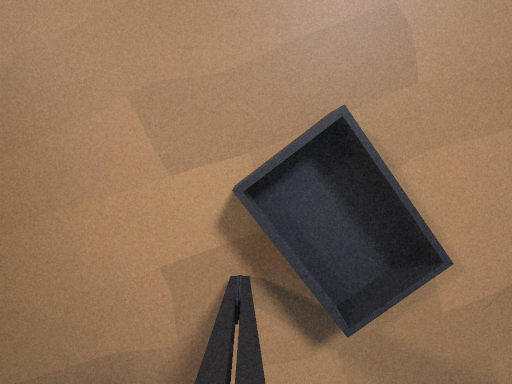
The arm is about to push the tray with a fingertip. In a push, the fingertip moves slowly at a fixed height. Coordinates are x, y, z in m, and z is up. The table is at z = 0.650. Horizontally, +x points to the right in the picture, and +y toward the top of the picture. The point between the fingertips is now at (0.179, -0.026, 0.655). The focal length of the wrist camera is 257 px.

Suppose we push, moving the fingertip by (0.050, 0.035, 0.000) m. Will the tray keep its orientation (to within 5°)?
Yes.

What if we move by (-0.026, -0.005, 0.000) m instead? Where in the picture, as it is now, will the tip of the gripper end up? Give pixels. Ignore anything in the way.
(198, 293)
